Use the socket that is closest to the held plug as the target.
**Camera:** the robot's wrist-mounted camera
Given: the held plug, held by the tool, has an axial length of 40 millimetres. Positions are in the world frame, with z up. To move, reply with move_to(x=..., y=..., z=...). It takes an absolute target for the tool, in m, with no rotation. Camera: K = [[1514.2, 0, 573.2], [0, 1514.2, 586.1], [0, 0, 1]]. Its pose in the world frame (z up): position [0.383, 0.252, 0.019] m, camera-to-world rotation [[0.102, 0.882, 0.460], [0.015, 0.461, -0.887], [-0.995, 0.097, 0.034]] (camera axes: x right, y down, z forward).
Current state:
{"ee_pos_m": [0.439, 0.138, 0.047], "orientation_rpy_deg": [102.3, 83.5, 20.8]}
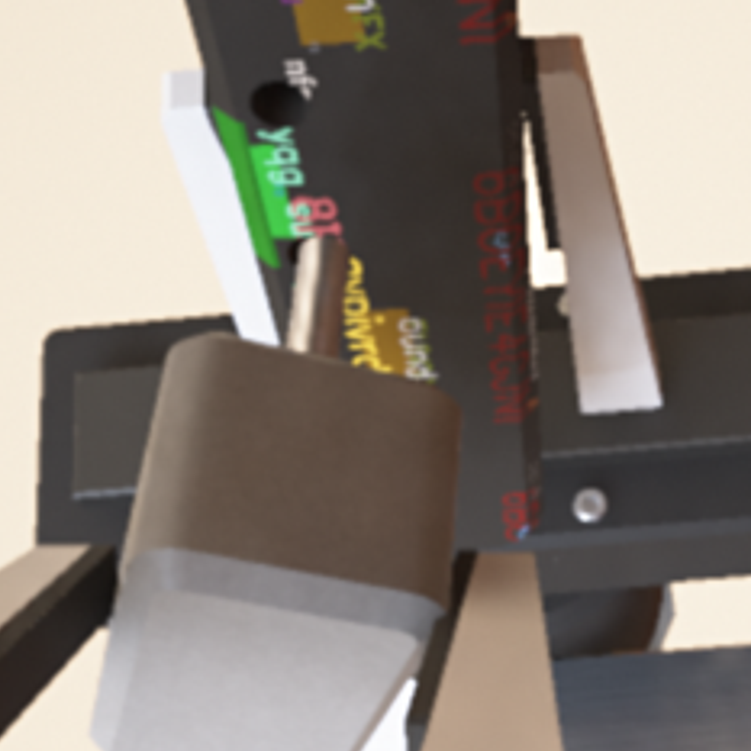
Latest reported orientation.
[102.3, 83.5, 20.8]
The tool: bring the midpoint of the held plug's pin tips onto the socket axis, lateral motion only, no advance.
move_to(x=0.435, y=0.141, z=0.047)
